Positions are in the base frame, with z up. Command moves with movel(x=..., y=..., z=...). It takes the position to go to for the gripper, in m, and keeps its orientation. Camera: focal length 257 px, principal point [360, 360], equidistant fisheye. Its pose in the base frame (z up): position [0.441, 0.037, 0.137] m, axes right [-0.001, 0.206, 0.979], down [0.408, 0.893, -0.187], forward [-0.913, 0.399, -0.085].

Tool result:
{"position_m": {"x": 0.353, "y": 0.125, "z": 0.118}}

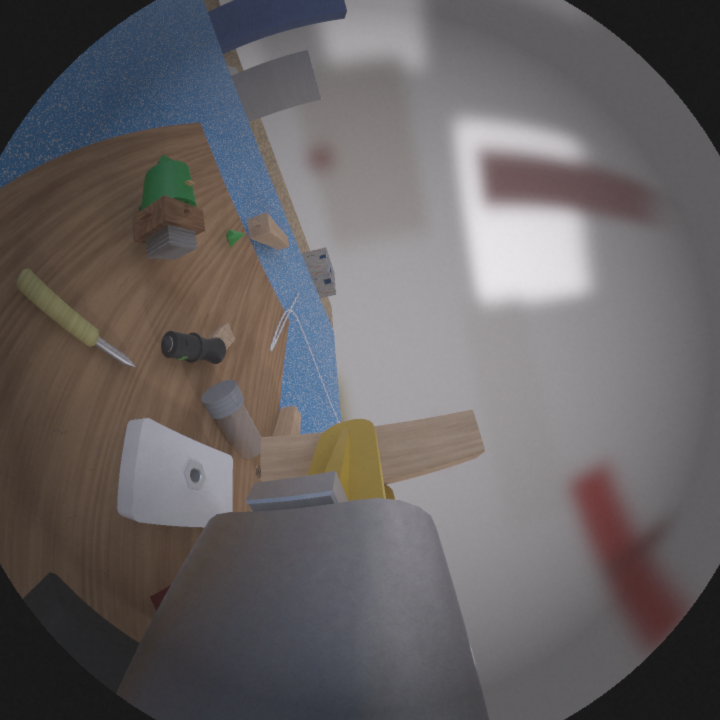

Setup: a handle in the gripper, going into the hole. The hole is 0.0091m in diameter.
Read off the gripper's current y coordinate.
0.125
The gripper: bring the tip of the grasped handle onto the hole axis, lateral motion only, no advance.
movel(x=0.355, y=0.125, z=0.118)
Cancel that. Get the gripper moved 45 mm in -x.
movel(x=0.308, y=0.125, z=0.118)
